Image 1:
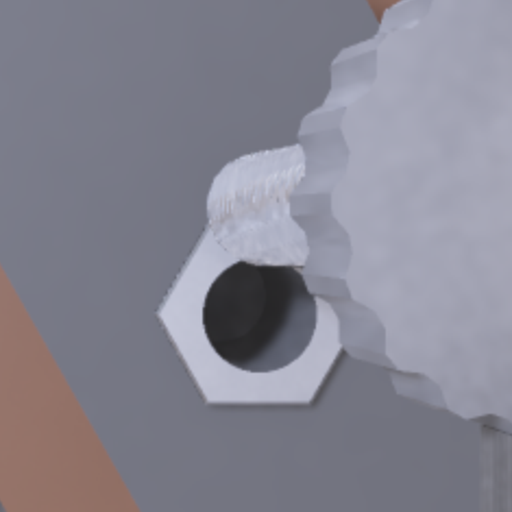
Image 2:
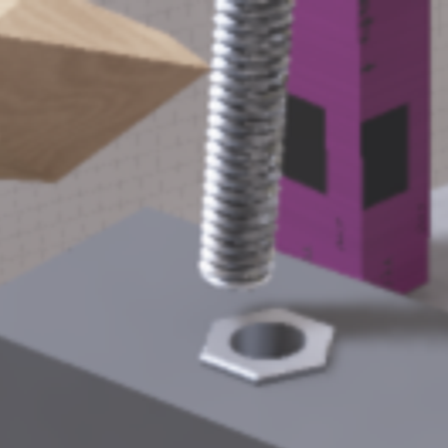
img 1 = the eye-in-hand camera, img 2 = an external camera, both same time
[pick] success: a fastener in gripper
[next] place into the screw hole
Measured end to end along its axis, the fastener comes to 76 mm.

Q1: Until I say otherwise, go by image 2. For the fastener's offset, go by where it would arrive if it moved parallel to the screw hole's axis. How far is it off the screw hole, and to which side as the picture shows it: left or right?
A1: 4.7 mm to the left
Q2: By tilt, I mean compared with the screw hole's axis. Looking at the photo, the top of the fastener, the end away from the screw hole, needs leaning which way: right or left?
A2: left
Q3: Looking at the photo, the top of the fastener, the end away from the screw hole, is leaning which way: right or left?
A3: right
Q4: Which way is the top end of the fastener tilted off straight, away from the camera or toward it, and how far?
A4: Away from the camera, 2 degrees
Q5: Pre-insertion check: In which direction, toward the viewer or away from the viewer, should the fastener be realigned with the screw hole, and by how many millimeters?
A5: Toward the viewer, 10.6 mm
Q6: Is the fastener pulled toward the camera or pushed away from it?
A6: pushed
